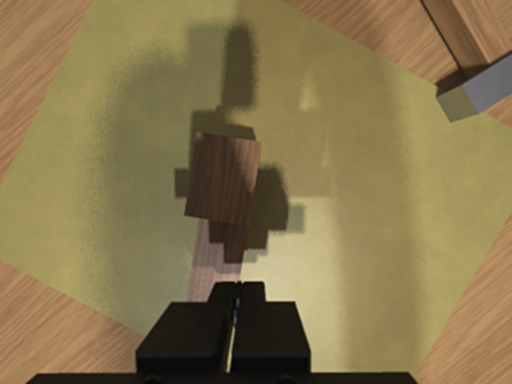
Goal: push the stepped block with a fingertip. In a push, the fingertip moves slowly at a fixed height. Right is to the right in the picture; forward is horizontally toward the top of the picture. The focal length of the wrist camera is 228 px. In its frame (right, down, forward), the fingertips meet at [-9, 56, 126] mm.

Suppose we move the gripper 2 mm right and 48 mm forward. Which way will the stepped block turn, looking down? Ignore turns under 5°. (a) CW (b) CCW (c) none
b

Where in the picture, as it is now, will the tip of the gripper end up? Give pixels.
[244, 206]

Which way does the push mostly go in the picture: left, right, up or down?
up

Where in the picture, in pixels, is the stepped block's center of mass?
[223, 214]

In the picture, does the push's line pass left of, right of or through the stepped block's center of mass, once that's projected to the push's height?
Right of it

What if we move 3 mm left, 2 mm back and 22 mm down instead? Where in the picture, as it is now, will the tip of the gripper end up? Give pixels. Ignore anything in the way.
[237, 280]

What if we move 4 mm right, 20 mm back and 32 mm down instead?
[249, 299]
